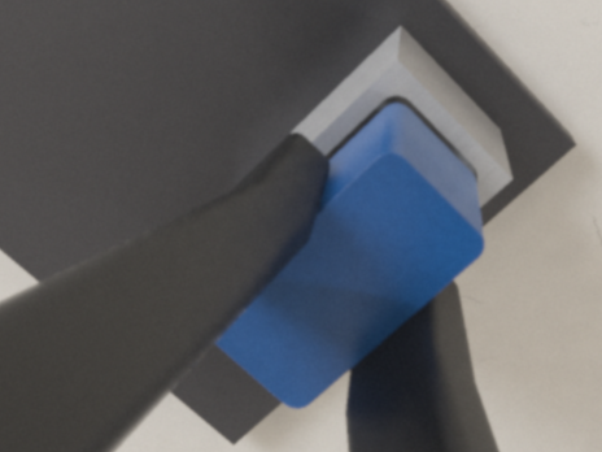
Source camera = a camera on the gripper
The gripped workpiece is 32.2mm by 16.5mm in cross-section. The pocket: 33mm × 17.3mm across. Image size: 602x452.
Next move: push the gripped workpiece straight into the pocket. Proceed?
Yes. It's lined up and straight, so push it straight in.
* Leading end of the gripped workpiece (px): (354, 220)
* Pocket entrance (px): (354, 214)
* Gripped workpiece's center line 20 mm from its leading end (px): (343, 278)
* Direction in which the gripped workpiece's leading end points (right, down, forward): [0.01, -0.38, 0.92]
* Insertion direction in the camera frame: [0.00, -0.39, 0.92]
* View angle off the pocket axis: 20 deg
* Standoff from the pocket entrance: 2 mm
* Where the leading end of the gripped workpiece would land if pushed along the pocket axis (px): (355, 214)
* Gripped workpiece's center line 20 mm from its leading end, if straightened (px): (344, 279)
